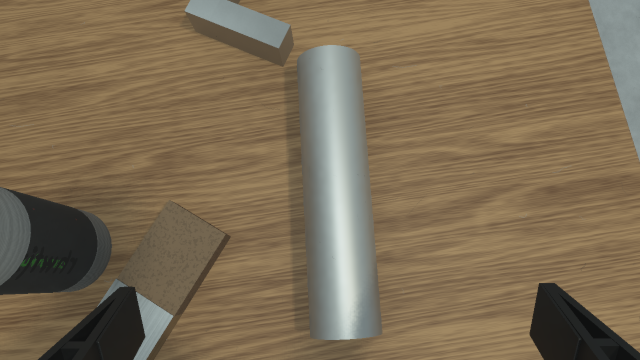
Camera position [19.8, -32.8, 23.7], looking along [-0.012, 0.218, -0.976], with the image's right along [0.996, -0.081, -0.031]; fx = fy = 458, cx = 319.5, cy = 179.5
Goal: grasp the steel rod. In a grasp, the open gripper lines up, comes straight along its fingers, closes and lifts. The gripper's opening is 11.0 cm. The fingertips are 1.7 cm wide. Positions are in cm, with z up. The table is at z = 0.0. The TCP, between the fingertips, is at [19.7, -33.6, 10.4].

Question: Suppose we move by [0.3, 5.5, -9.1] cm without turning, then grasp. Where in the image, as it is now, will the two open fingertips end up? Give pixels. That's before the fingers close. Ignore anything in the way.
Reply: [220, 186] and [441, 182]

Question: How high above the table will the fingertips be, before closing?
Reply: 1.3 cm

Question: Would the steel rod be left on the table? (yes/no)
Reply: no

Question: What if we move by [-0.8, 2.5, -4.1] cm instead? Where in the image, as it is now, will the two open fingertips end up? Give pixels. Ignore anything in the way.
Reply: [163, 238] and [453, 235]

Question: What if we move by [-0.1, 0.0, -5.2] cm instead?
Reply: [191, 303] and [473, 301]

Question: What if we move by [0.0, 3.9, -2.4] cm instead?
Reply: [169, 194] and [484, 189]

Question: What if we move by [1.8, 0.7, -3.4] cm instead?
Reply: [229, 280] and [539, 277]

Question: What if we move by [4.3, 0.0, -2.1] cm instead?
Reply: [296, 297] and [638, 294]
